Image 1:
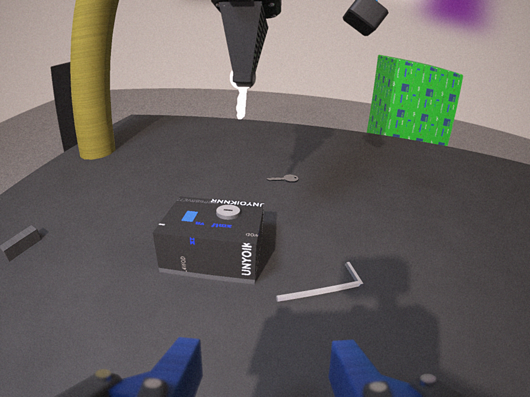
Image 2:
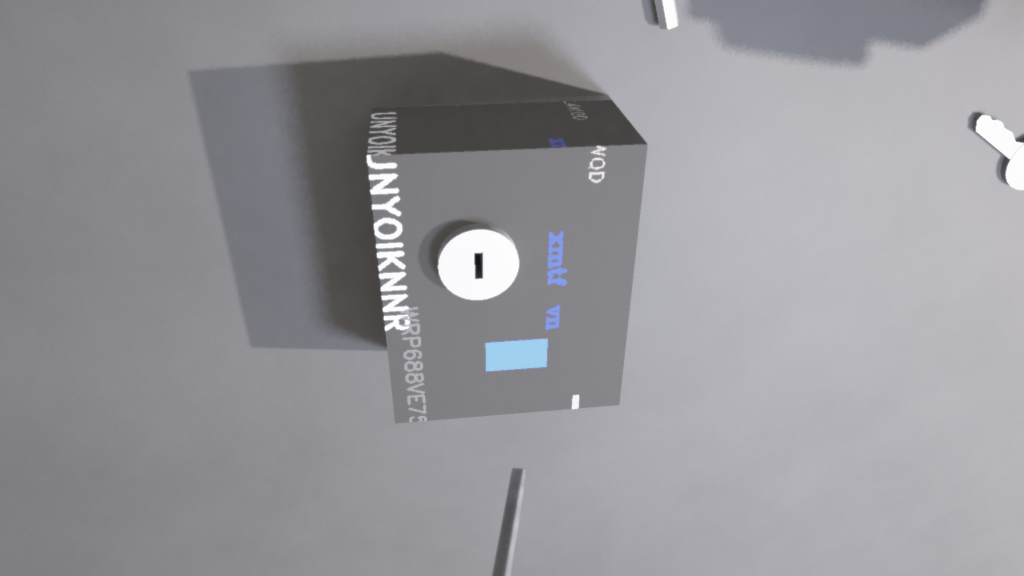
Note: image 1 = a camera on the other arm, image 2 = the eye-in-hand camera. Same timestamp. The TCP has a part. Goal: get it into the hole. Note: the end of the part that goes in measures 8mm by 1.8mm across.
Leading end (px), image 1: [239, 119]
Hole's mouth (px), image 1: [228, 210]
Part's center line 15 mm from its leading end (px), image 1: [241, 101]
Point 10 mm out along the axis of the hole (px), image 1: [228, 200]
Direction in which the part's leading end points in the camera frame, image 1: [-0.07, 0.98, 0.19]
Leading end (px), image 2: [519, 473]
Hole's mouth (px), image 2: [478, 265]
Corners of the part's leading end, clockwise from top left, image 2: [514, 467], [525, 468], [524, 478], [514, 477]
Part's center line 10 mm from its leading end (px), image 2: [511, 518]
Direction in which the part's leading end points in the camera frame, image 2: [0.14, -0.52, 0.85]
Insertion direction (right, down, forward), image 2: [-0.13, -0.52, 0.84]
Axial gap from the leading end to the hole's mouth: 89 mm
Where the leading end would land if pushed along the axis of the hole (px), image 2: [475, 236]
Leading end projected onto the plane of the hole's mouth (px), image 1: [237, 210]
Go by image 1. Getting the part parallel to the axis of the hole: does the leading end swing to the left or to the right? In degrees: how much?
2.8° right
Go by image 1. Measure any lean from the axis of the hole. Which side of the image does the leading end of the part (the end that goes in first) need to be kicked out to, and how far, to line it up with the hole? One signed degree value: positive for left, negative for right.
-2.8°
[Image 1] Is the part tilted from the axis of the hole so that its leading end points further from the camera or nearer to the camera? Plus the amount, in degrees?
14.9° nearer
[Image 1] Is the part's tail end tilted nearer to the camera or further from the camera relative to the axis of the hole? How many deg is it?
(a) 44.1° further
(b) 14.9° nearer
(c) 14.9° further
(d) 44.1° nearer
c
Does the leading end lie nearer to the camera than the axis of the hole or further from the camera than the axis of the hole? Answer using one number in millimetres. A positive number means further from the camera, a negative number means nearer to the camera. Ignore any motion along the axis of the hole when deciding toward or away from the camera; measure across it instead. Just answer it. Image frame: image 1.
-1
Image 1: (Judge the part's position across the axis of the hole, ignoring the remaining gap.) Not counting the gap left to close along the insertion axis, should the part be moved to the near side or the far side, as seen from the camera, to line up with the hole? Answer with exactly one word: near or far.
far
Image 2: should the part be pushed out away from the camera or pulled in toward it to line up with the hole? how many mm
pushed out away from the camera, 9 mm
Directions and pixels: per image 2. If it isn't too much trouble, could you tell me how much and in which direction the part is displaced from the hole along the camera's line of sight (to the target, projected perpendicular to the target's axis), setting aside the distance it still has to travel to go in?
9 mm toward the camera
